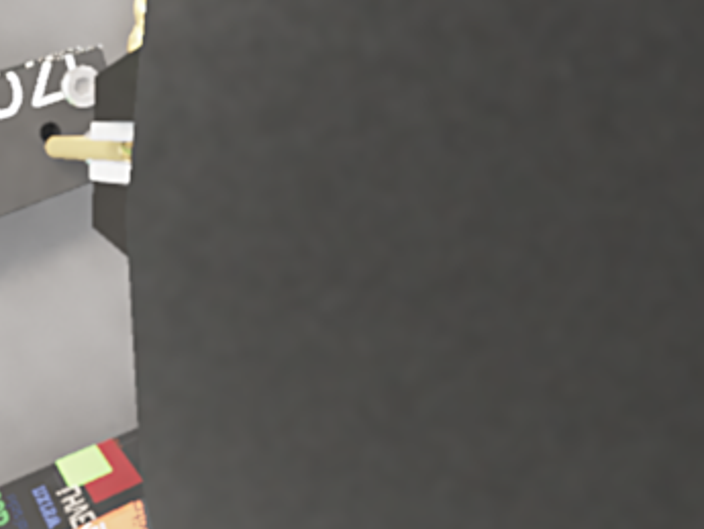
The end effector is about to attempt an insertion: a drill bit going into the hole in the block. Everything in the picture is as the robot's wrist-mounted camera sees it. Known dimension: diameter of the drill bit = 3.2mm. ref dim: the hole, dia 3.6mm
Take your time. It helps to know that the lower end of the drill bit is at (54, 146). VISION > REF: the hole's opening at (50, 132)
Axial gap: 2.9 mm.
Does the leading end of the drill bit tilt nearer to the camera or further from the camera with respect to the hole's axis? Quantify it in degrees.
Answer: nearer, 10°

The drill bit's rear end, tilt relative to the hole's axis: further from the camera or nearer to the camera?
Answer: further

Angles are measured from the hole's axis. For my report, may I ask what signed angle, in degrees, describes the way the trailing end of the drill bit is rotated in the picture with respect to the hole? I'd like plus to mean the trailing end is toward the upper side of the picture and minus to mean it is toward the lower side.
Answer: +7°

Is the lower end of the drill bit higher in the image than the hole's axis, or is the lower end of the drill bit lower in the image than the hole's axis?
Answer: lower

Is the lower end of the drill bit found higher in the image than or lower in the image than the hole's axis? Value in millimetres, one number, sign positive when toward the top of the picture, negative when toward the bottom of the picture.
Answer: -1.9

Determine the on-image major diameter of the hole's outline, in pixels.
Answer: 22 px

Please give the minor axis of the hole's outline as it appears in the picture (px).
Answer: 21 px

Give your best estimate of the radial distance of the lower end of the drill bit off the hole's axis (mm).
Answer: 2.0 mm
